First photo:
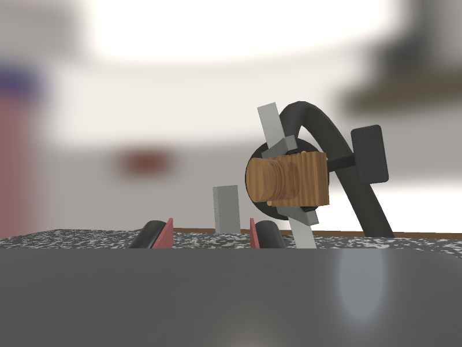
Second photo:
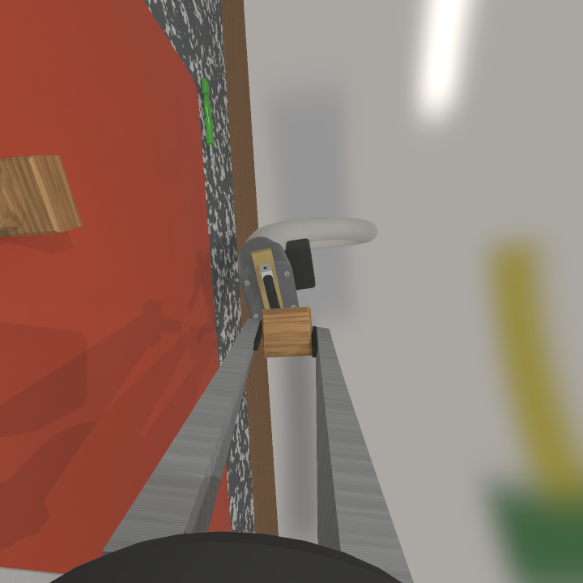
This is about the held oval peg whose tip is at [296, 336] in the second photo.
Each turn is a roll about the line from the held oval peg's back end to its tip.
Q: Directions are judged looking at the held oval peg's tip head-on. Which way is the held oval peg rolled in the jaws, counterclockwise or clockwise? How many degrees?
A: 9 deg clockwise
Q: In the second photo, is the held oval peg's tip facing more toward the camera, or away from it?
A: Away
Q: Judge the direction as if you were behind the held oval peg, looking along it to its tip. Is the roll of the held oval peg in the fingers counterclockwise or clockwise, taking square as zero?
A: Counterclockwise
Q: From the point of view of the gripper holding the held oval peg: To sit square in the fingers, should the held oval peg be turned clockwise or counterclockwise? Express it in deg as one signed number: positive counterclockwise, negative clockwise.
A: -9
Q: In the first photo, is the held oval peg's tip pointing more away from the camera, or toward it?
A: Toward
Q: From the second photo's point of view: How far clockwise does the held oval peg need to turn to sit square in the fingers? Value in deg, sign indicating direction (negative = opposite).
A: +9
